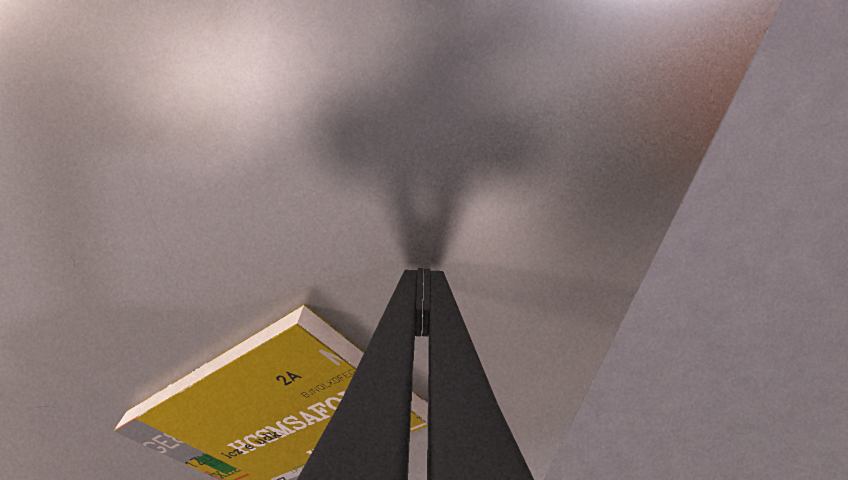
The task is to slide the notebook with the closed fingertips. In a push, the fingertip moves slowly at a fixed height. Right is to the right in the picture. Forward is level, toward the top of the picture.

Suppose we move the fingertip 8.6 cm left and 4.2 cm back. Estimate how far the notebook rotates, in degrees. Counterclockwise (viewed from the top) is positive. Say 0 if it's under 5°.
25

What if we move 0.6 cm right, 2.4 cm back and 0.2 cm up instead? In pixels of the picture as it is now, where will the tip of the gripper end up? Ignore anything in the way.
(439, 330)

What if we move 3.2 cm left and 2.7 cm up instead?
(318, 338)
